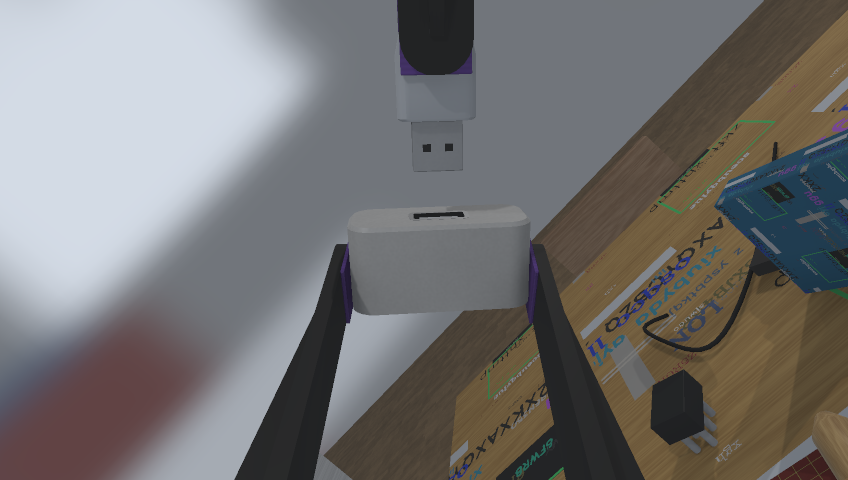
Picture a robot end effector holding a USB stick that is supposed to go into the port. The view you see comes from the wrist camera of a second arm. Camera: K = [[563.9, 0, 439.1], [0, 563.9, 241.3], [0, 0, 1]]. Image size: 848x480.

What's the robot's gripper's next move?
It's lined up and straight, so slide it straight in.
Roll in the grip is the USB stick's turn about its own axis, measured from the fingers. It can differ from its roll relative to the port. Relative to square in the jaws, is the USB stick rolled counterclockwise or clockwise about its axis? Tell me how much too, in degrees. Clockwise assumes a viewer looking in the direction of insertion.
0 deg
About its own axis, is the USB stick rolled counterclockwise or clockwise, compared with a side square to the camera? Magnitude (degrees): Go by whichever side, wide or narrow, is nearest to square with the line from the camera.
counterclockwise, 4 deg
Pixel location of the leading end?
[437, 169]
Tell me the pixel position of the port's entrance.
[438, 215]
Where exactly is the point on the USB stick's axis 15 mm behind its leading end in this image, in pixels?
[436, 106]
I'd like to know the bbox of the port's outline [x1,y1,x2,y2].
[413, 211, 465, 219]
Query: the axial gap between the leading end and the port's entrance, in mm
11.5 mm
